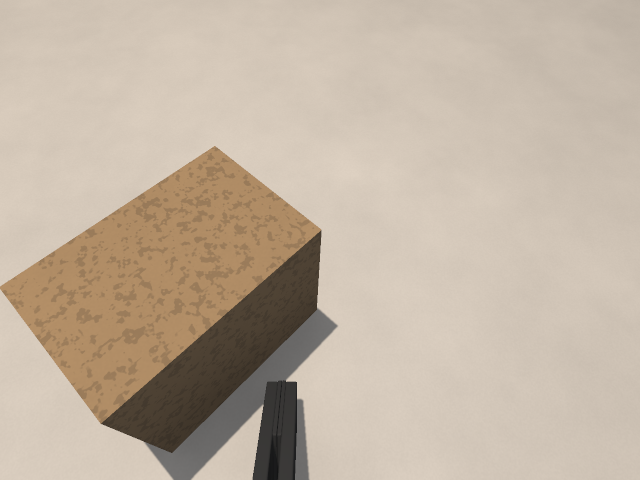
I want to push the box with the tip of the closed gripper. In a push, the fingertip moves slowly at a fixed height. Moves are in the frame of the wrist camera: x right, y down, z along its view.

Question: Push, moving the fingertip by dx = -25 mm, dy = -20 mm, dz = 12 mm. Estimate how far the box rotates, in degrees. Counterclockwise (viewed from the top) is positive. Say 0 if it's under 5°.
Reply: 0

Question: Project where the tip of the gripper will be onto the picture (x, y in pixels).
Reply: (221, 339)
